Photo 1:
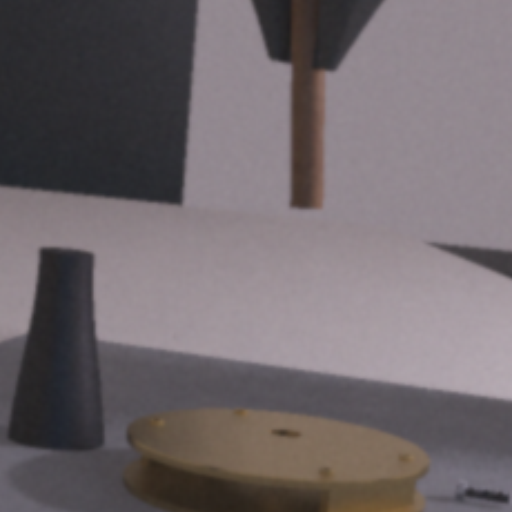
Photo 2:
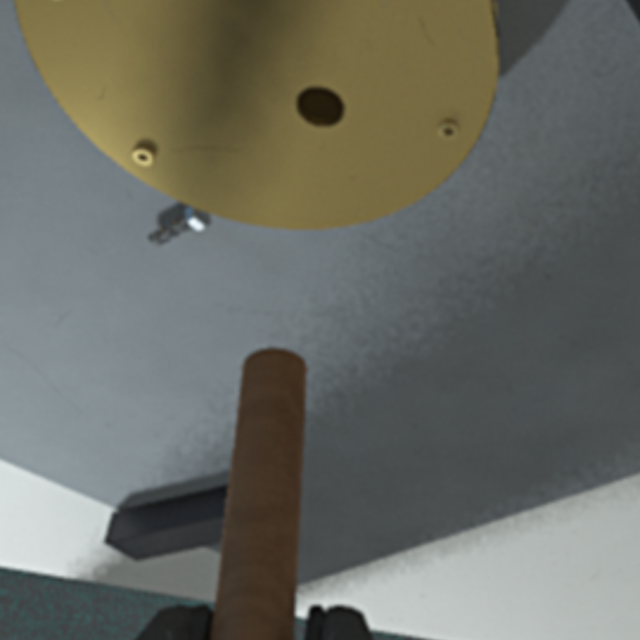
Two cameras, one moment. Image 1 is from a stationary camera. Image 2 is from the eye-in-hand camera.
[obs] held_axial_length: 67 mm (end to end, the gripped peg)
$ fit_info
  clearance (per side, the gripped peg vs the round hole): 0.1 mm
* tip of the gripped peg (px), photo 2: [275, 368]
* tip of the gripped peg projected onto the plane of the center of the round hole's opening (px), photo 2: [318, 103]
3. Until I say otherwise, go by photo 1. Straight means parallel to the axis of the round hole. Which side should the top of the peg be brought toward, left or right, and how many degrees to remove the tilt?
Right, 5°
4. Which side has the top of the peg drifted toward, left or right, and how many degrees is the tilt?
Left, 5°
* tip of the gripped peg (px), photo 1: [306, 208]
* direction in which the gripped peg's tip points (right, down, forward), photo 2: [-0.12, -0.76, 0.64]
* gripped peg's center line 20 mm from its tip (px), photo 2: [266, 474]
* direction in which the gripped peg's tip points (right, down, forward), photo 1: [-0.04, 0.96, 0.27]
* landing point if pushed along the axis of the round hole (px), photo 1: [284, 433]
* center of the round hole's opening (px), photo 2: [320, 107]
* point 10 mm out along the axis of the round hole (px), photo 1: [289, 402]
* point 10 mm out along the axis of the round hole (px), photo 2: [315, 136]
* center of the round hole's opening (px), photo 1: [286, 433]
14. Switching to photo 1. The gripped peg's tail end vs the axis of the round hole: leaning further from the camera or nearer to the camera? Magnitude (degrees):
1° further
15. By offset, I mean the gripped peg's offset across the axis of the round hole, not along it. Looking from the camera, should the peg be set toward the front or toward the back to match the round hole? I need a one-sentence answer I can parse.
It should be set toward the back.
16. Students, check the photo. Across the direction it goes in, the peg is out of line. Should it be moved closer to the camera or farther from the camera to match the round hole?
Farther
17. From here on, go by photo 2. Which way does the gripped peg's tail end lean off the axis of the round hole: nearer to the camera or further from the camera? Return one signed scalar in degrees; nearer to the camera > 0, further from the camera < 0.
4
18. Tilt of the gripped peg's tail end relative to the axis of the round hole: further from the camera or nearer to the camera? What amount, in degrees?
4° nearer
